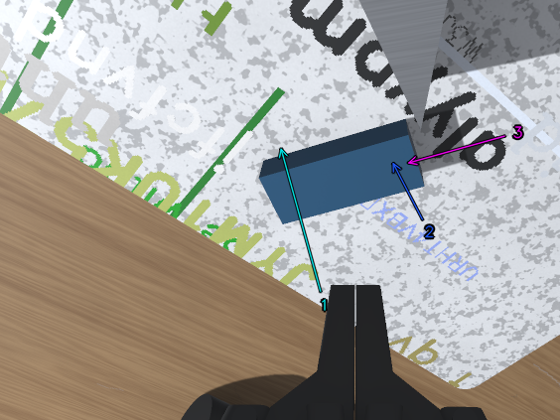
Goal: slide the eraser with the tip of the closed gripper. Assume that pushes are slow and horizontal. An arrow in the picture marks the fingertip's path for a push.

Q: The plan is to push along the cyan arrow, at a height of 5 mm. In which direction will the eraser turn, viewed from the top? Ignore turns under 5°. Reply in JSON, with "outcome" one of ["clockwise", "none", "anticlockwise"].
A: {"outcome": "clockwise"}
